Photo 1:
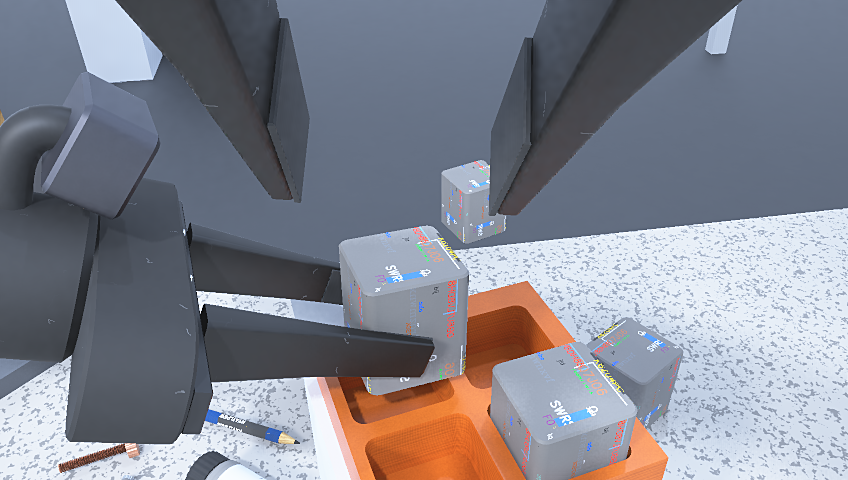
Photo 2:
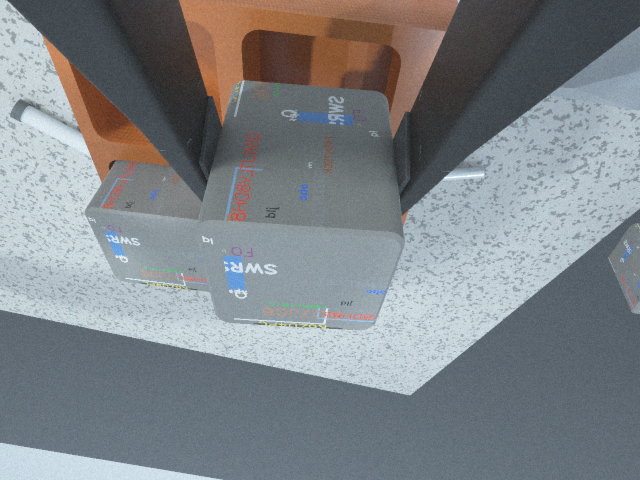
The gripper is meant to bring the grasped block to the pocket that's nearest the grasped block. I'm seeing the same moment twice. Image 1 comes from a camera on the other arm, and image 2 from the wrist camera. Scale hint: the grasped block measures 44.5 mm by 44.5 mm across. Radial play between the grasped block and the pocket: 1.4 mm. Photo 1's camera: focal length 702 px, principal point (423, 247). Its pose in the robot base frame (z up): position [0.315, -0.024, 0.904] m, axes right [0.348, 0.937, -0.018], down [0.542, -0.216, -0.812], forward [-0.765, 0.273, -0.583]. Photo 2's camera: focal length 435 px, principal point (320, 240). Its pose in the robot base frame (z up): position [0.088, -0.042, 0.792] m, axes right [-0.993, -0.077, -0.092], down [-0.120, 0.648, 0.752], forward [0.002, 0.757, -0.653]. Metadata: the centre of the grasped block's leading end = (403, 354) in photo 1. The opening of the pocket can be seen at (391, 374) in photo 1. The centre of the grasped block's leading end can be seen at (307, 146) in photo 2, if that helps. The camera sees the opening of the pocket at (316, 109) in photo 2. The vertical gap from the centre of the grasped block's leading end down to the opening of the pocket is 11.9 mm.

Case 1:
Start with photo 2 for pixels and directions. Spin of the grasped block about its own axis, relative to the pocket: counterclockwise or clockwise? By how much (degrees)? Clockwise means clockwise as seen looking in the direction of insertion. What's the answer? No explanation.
0.0 degrees
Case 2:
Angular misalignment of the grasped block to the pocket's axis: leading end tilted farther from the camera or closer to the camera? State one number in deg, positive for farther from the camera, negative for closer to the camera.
-2.3
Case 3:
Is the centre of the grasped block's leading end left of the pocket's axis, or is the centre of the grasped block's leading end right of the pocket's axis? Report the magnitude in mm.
left, 1.0 mm
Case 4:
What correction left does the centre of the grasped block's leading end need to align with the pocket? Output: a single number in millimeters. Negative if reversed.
-1.0
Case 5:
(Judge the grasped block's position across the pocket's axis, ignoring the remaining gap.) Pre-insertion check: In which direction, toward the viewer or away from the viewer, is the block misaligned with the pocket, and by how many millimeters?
Away from the viewer, 6.0 mm
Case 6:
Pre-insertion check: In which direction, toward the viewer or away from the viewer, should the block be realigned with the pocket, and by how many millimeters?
Toward the viewer, 6.0 mm
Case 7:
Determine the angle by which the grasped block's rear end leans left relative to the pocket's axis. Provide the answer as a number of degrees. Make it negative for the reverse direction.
-4.3
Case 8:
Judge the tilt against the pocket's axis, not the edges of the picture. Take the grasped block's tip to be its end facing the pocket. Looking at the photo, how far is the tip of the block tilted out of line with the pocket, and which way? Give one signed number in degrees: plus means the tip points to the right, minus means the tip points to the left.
-4.3°
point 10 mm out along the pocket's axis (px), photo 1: (390, 359)
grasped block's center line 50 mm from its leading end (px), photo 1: (402, 261)
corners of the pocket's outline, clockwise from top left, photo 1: (328, 354), (421, 329), (458, 396), (356, 427)
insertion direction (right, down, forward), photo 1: [0.02, 0.81, 0.58]
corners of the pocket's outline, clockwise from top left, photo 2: (240, 27), (405, 47), (376, 174), (248, 158)
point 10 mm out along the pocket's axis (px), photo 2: (313, 127)
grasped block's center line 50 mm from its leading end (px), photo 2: (298, 279)
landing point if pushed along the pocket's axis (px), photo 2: (311, 124)
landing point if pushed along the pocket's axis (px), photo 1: (404, 373)
